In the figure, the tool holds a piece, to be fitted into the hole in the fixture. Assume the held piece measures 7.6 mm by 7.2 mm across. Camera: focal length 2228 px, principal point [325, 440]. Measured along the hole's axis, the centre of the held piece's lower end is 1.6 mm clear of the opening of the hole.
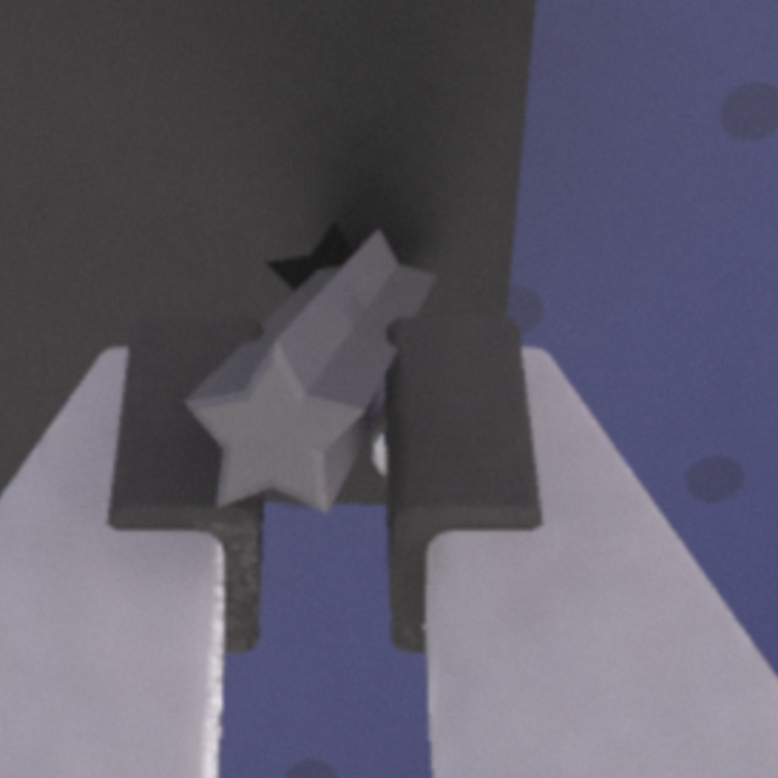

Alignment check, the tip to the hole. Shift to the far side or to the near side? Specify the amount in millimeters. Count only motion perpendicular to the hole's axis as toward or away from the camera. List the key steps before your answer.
Tip at [377, 291], hole at [332, 282]
Gap along the axis ≈ 1.6 mm
Pushed straight in, it lands at [376, 277]
Its miss has a component of 4.1 px to the near side
Scale that way ≈ 13.14 px/mm
Offset = 4.1 / 13.14 = 0.3 mm
Final answer: Far side, 0.3 mm

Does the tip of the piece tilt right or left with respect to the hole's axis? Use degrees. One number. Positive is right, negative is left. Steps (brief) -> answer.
Tip at [377, 291]
30 mm back along its center line: [325, 363]
If it were straight, that would be at [387, 608]
The difference has a component of 58.0 px left
At about 19.52 px/mm, that's 58.0 / 19.52 = 3.0 mm
Its tail end leans asin(3.0 / 30) = 6° that way, so its tip points right
Final answer: 6

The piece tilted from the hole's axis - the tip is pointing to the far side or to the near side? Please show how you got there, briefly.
Tip at [377, 291]
30 mm back along its center line: [325, 363]
If it were straight, that would be at [387, 608]
The difference has a component of 205.0 px to the near side
At about 15.24 px/mm, that's 205.0 / 15.24 = 13.5 mm
Its tail end leans asin(13.5 / 30) = 27° that way, so its tip points to the far side
Final answer: Far side

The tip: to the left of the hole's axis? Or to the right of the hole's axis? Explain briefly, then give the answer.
Tip at [377, 291], hole at [332, 282]
Gap along the axis ≈ 1.6 mm
Pushed straight in, it lands at [376, 277]
Its miss has a component of 44.5 px right
Scale that way ≈ 15.68 px/mm
Offset = 44.5 / 15.68 = 2.8 mm
Final answer: Right
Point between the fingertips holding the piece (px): [325, 382]
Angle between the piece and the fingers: 27°
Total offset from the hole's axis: 2.9 mm
